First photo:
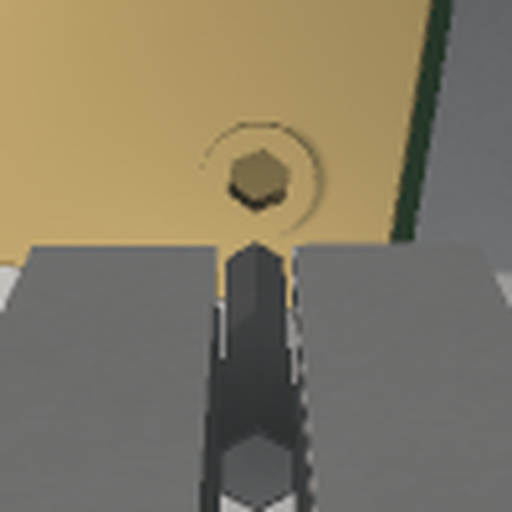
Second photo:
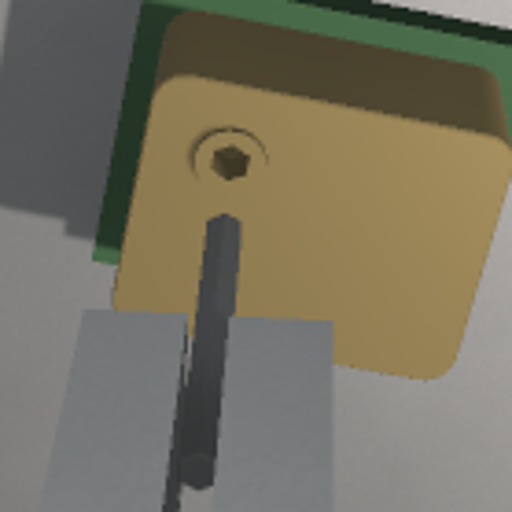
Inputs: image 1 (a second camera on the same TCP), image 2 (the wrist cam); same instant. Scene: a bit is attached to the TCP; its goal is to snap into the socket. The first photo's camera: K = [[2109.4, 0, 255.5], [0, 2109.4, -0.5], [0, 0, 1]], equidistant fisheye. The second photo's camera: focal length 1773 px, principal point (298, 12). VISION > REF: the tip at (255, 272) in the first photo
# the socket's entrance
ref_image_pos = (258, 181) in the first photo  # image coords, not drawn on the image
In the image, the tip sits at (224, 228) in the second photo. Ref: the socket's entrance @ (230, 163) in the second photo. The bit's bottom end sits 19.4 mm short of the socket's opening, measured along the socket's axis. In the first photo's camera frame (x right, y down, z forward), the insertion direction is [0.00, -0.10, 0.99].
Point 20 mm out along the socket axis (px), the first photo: (259, 236)
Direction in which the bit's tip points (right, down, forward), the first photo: [0.00, -0.10, 0.99]
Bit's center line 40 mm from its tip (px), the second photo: (200, 460)
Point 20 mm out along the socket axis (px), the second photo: (220, 251)
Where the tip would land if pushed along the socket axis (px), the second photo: (233, 144)
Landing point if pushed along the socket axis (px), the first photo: (255, 214)
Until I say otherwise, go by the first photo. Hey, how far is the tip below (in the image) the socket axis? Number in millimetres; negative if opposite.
2.6
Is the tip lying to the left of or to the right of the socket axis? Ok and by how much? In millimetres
Left, 0.3 mm
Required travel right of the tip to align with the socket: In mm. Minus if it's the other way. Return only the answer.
0.3
